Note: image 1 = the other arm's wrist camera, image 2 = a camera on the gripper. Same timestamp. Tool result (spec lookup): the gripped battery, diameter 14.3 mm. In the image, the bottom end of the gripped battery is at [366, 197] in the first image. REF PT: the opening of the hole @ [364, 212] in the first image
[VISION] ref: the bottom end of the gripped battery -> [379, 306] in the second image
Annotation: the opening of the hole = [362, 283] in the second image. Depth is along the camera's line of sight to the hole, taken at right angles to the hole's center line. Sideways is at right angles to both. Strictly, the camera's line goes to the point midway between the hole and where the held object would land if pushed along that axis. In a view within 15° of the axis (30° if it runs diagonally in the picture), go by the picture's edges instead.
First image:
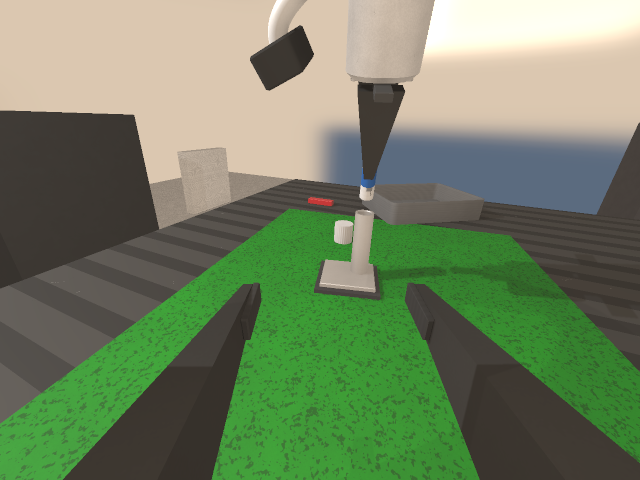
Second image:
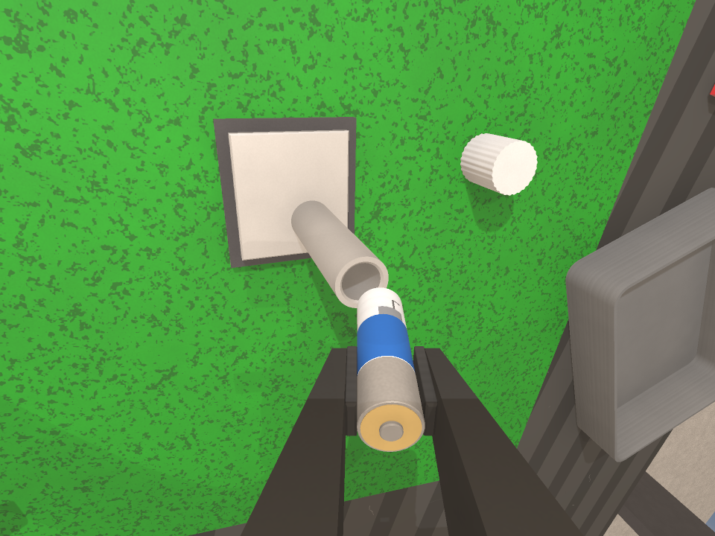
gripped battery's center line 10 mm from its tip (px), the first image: [367, 189]
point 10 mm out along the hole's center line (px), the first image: [365, 203]
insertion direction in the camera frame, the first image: [-0.03, 0.92, 0.39]
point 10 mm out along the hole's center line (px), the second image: [372, 296]
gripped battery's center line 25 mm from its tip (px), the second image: [384, 355]
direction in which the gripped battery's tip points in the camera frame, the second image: [0.00, -0.42, 0.91]
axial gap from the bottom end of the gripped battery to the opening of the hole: 17.6 mm
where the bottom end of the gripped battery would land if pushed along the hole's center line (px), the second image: [360, 282]
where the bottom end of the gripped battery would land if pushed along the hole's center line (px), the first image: [364, 212]
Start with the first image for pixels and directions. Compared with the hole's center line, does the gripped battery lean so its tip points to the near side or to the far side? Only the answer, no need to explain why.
far side
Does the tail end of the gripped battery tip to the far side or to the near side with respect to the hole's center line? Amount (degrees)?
20° to the near side
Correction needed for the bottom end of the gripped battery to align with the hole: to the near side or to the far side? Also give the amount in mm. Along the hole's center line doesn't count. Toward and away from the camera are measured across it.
0.8 mm to the far side
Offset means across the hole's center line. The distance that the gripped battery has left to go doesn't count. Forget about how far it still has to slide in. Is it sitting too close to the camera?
Yes
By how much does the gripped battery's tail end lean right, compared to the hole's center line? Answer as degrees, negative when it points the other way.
1
